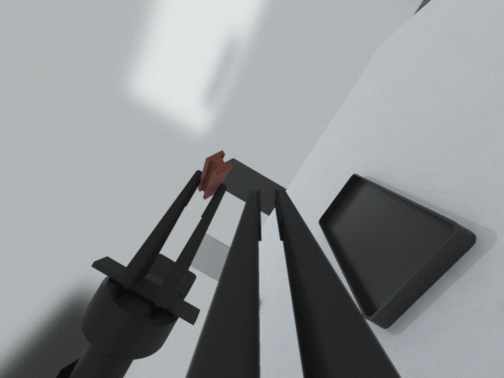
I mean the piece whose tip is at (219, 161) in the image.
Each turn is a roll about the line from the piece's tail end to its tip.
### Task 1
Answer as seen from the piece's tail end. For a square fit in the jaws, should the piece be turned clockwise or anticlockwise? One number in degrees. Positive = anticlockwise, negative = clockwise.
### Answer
-26

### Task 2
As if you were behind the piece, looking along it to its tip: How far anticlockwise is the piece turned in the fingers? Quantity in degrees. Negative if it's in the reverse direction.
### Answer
26
